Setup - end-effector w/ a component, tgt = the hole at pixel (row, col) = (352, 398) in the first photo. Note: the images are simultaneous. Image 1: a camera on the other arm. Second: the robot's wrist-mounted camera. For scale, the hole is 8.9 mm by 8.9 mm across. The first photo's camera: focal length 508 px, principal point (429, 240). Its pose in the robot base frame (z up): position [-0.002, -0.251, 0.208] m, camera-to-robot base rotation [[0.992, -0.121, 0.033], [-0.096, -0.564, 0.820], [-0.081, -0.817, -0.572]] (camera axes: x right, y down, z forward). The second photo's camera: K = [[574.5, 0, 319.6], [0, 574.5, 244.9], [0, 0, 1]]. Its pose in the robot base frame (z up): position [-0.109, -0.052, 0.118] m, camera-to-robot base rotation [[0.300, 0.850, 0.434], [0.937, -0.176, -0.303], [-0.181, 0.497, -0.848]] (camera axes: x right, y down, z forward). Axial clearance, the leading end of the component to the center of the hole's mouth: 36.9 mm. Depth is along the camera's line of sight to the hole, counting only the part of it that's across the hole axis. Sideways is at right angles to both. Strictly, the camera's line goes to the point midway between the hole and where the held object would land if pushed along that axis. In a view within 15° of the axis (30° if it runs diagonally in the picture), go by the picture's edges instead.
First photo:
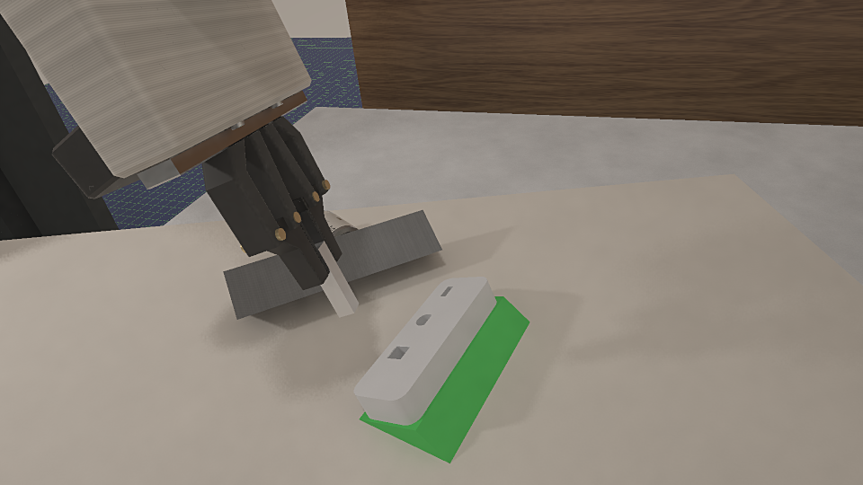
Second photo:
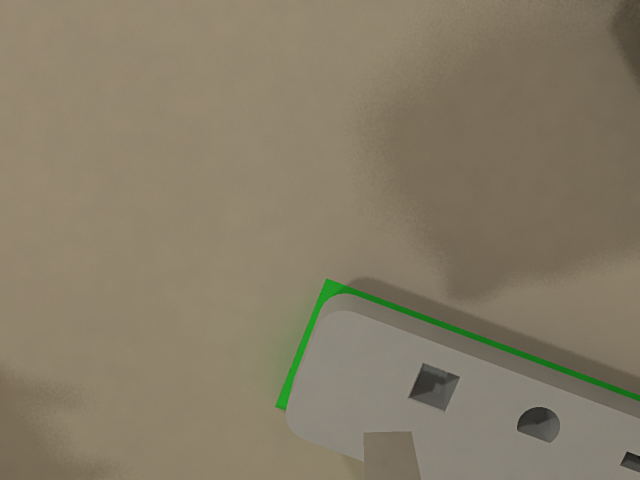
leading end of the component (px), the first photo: (349, 310)
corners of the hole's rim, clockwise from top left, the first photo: (396, 345), (409, 346), (400, 358), (387, 357)
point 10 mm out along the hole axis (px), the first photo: (390, 336)
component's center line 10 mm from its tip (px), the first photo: (339, 292)
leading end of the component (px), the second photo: (388, 453)
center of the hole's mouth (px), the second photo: (434, 388)
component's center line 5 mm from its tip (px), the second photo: (390, 470)
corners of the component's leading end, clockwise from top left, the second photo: (363, 432), (411, 431), (412, 475), (365, 476)
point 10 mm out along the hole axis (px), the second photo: (441, 407)
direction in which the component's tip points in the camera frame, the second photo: [0.06, -0.17, 0.98]
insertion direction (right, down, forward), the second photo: [0.06, -0.17, 0.98]
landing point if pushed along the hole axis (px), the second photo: (378, 368)
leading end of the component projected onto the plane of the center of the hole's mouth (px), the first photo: (383, 371)
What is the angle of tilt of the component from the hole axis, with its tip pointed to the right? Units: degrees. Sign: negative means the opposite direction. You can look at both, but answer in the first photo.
0
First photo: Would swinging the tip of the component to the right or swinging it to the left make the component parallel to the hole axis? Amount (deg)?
0°
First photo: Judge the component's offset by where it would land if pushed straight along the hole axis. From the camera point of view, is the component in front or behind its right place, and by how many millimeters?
In front, 8.3 mm
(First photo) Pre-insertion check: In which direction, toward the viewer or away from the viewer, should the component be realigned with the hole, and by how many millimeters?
Away from the viewer, 8.3 mm
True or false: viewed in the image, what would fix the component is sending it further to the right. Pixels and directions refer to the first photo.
True
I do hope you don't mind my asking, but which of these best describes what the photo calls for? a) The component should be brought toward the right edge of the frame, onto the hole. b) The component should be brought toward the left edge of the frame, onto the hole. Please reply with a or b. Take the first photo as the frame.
a
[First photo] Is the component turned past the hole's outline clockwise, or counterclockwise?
counterclockwise
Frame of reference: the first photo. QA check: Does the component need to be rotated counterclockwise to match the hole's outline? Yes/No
No
